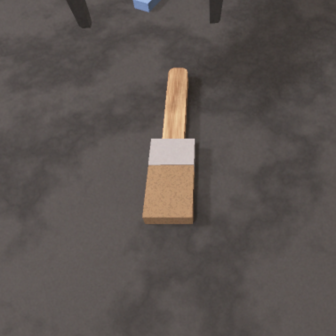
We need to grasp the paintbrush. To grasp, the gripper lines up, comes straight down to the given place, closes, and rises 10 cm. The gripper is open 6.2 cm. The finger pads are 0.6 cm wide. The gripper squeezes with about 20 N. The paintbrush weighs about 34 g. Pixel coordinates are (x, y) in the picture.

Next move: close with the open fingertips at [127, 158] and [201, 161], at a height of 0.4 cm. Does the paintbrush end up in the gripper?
Yes
